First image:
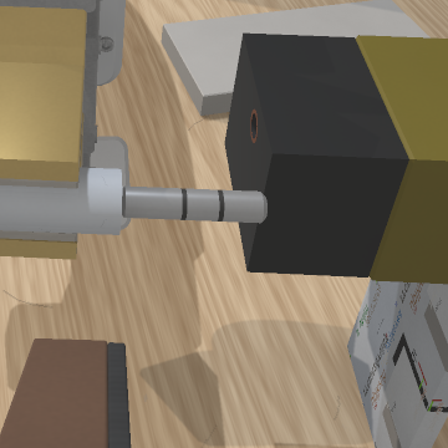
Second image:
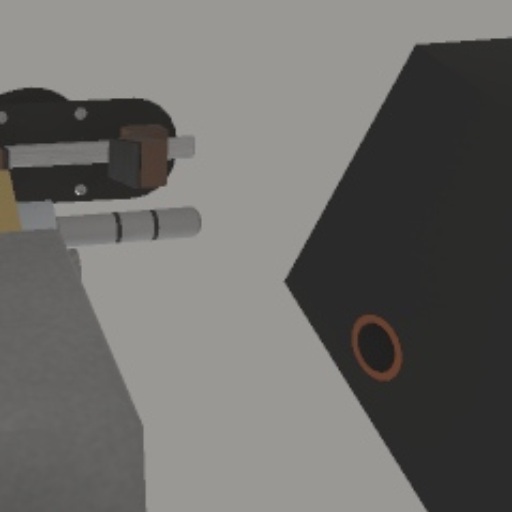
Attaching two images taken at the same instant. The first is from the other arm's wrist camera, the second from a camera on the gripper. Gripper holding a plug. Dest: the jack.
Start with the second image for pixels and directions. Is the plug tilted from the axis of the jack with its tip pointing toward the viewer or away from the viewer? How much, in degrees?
Toward, 1 degree

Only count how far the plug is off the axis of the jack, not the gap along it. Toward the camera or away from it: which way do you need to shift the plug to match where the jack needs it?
Toward

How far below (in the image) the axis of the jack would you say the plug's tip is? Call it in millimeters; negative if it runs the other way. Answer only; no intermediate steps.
-22.8

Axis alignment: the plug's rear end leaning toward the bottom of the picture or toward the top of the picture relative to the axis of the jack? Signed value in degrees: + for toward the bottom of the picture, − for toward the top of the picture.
0

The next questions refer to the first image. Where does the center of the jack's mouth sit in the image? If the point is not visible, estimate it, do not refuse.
(254, 126)

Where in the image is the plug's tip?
(264, 207)

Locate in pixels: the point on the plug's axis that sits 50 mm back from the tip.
(23, 197)

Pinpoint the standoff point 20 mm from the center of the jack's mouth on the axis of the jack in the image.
(177, 122)

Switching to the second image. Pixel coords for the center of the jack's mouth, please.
(375, 347)

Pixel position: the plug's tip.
(196, 221)

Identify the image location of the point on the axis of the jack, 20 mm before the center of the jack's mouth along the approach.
(230, 360)

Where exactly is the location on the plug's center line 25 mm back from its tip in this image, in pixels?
(76, 230)

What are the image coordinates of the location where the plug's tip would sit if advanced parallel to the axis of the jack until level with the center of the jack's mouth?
(225, 219)

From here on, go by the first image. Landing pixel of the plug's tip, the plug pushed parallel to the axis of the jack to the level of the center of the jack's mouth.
(294, 208)

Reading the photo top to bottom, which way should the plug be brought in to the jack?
Toward the top

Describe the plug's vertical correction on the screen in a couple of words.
Move it up

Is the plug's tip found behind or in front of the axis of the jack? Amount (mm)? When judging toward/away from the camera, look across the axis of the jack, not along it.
In front, 39.3 mm
